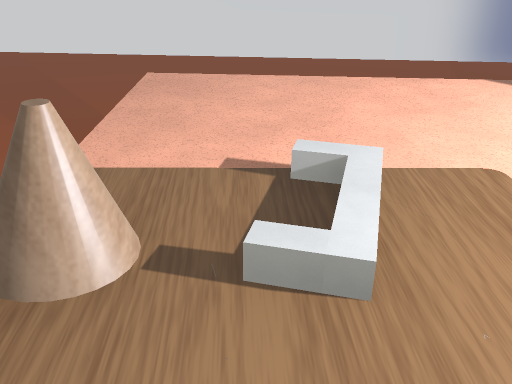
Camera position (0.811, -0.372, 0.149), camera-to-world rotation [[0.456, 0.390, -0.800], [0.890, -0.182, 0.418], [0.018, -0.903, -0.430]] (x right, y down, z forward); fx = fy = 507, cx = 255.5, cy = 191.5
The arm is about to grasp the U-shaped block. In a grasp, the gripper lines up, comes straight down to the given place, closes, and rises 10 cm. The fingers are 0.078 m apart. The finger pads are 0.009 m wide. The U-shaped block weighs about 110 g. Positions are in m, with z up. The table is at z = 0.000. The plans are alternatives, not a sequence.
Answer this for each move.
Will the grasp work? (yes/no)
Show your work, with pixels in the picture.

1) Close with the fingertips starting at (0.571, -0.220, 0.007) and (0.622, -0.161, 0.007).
Open fingertips: (292, 202) and (422, 218)
Their height above the table: 0.007 m
Way in: clear.
The fingers overlap it by 0.015 m from their tips.
Width at the pads: 0.022 m
Once gripped, the pads press on it head-on.
Weight: about 110 g
Center of mass: (340, 203), 0.010 m horizontally from the middle of where it's gripped
The pads can hold that.
Answer: yes

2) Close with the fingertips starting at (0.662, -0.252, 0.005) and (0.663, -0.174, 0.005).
Open fingertips: (335, 301) and (459, 260)
Their height above the table: 0.005 m
Way in: clear.
The fingers overlap it by 0.017 m from their tips.
They only catch its edge, so the first finger pushes it aside.
Answer: no
